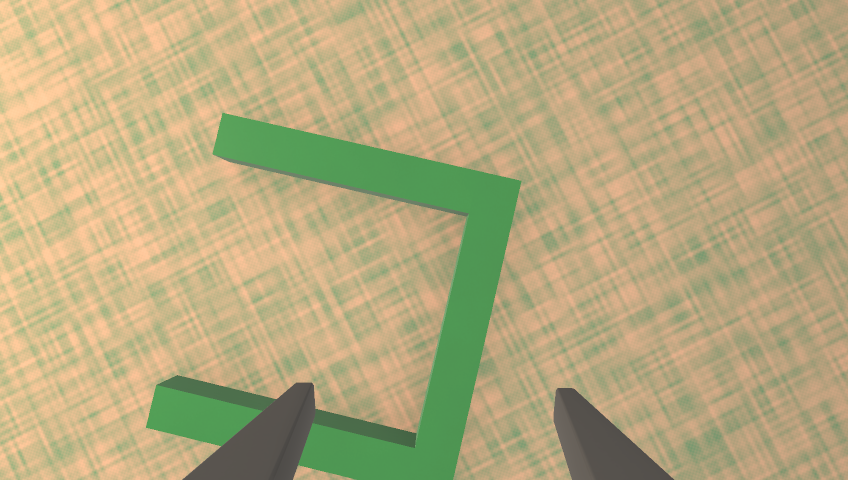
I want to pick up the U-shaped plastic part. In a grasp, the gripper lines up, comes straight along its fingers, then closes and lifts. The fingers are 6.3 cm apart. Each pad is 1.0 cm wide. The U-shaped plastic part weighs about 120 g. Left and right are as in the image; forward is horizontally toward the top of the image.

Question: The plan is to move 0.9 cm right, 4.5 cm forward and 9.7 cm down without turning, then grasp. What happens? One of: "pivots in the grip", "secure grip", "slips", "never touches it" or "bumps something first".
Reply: secure grip

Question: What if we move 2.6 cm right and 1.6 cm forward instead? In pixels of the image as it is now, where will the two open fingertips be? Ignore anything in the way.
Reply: [413, 338] and [655, 343]

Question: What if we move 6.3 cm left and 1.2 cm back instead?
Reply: [79, 440] and [315, 446]

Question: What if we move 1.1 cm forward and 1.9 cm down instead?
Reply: [329, 345] and [540, 349]
